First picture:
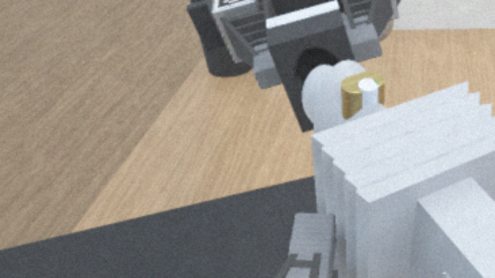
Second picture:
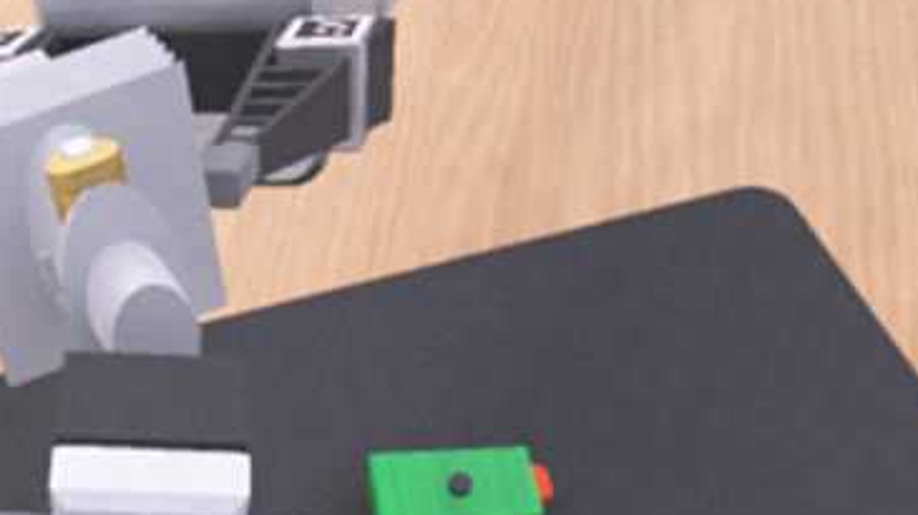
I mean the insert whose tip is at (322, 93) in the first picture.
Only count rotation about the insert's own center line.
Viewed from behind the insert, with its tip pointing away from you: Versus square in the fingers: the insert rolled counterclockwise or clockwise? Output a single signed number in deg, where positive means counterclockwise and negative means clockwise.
-5
